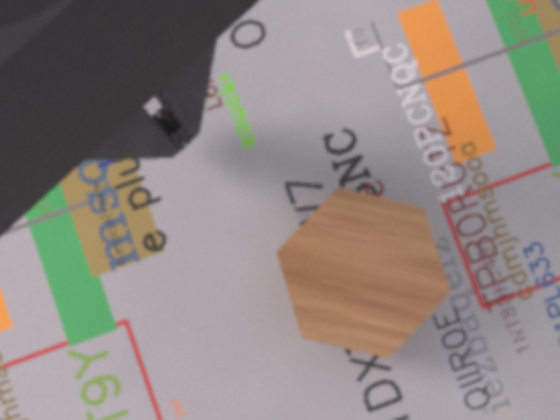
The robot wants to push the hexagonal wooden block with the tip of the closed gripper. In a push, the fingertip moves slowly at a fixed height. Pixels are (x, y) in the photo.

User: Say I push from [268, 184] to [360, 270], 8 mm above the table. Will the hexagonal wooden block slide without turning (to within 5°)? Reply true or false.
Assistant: true
